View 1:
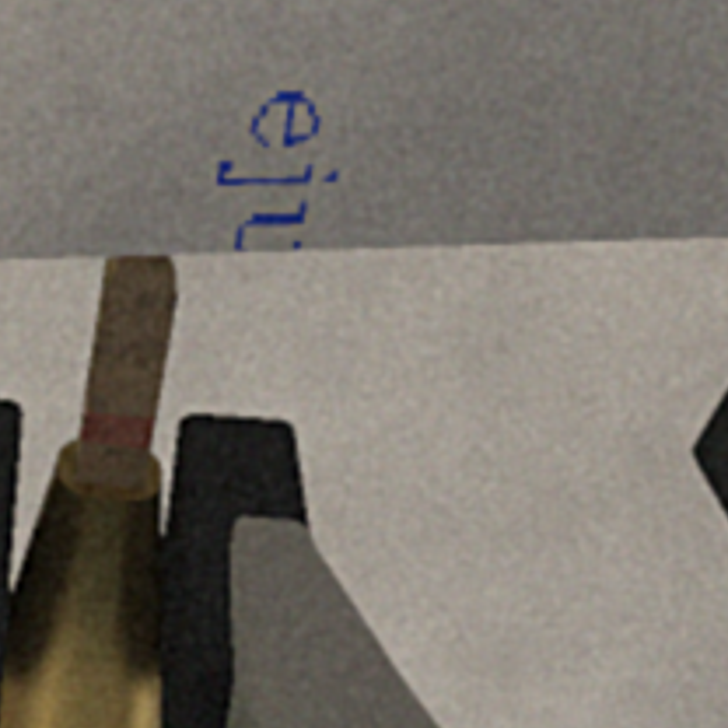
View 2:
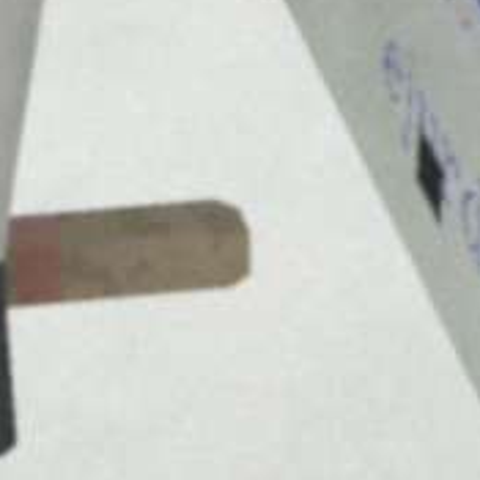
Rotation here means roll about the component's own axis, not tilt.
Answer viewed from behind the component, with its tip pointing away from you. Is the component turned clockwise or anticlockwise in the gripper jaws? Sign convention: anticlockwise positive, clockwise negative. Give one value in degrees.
0
